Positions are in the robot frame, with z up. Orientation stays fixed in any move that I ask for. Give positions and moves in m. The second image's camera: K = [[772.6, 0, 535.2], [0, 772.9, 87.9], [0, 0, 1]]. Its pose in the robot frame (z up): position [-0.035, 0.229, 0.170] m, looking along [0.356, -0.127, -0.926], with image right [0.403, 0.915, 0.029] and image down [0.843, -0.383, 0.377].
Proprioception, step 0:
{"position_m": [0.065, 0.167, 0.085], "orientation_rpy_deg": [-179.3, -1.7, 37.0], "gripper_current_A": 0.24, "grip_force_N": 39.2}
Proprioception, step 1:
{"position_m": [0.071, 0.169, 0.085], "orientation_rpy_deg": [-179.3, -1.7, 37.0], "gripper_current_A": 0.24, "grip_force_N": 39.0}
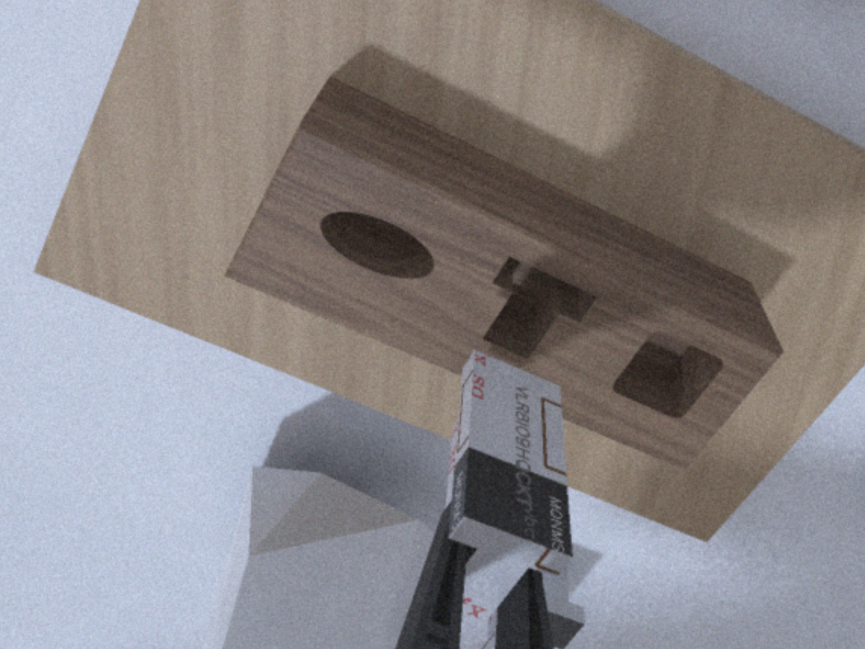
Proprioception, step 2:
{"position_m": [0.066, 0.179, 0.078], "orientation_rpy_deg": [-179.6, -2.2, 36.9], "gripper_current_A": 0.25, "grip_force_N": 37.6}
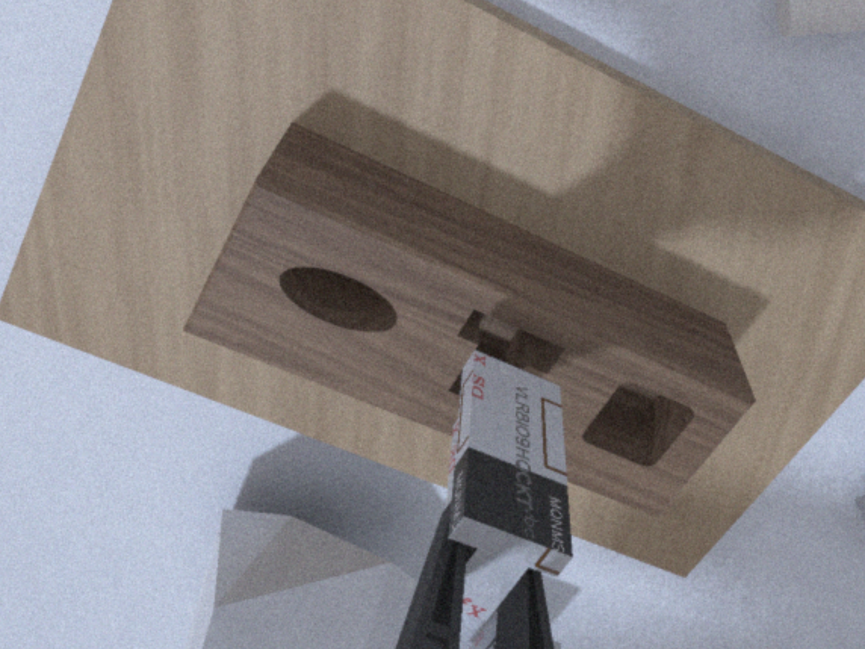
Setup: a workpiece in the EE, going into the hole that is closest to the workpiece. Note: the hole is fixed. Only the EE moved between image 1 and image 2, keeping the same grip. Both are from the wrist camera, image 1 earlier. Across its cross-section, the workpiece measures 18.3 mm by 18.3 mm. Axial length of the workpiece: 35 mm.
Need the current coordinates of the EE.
[0.066, 0.179, 0.078]

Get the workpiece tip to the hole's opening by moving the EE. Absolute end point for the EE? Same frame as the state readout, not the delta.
[0.066, 0.179, 0.068]
